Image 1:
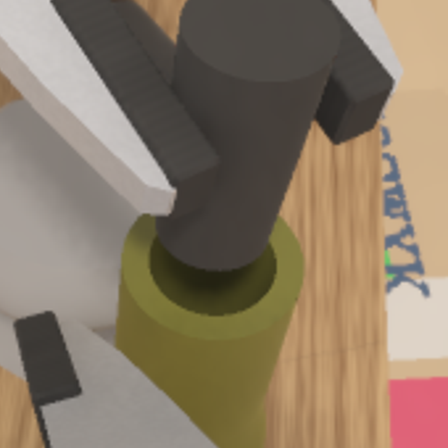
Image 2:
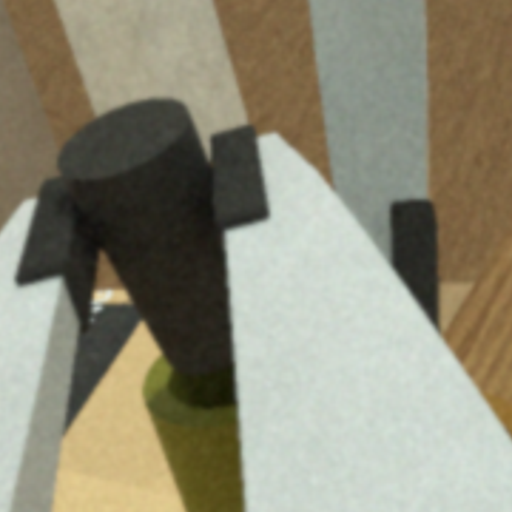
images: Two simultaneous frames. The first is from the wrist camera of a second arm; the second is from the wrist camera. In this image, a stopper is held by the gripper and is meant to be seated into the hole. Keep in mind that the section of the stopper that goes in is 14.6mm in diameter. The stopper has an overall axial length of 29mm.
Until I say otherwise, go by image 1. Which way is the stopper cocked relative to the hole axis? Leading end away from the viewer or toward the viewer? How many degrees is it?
Toward, 6°

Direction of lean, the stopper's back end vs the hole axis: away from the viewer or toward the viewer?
Away

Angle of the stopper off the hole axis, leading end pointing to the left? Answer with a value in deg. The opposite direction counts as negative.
2

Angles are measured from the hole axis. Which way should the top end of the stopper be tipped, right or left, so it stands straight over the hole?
It should be tipped left.

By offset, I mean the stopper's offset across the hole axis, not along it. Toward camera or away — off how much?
1 mm away from the camera.

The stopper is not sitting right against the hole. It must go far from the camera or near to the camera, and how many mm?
Near to the camera, by 1 mm.
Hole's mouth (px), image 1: (212, 261)
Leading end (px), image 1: (212, 226)
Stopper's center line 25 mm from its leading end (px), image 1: (252, 58)
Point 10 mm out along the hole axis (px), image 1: (222, 212)
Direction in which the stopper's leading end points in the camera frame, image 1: [-0.02, 0.56, 0.83]
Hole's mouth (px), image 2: (228, 367)
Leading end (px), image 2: (216, 335)
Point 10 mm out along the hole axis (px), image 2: (206, 301)
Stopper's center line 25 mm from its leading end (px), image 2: (136, 166)
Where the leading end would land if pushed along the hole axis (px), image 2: (229, 373)
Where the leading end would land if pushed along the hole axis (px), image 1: (206, 254)
